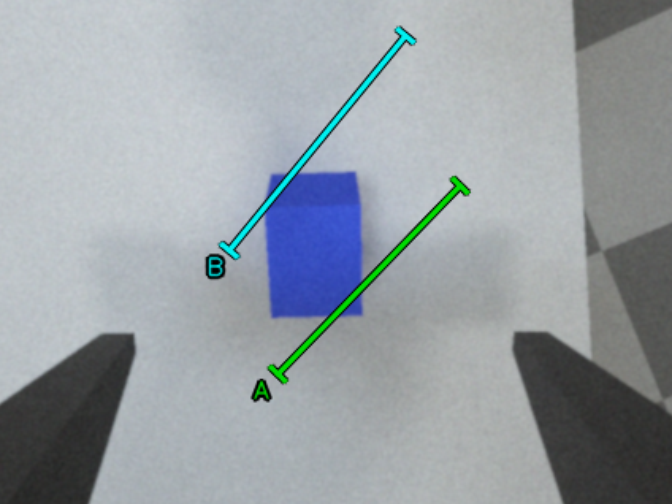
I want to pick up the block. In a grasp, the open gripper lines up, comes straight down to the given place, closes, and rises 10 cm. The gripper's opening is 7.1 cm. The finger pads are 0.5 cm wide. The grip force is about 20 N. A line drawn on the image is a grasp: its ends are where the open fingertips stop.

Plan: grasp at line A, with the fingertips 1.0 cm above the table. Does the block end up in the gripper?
No.
